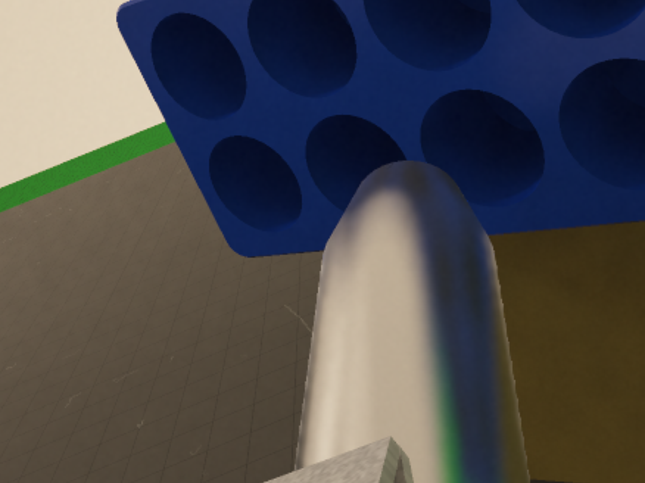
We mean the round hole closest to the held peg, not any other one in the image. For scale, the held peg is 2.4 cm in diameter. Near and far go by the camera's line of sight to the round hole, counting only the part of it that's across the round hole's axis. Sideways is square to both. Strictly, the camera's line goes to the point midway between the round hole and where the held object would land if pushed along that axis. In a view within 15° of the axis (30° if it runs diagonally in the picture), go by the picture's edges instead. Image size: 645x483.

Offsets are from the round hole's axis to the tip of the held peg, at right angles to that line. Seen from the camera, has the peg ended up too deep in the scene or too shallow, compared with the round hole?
Too shallow
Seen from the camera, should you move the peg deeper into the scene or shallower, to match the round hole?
Deeper
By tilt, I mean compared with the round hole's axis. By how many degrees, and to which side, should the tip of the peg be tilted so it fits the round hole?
23° to the right
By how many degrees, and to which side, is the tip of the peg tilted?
23° to the left
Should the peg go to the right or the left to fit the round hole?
It should go to the right.
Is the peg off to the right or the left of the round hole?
It's off to the left.
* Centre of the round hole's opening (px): x=480, y=149
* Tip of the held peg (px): x=408, y=206
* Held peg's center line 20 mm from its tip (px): x=409, y=296
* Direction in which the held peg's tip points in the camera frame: [-0.04, -0.48, 0.88]
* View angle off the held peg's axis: 36°
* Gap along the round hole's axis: 28 mm
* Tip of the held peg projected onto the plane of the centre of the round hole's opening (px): x=476, y=123
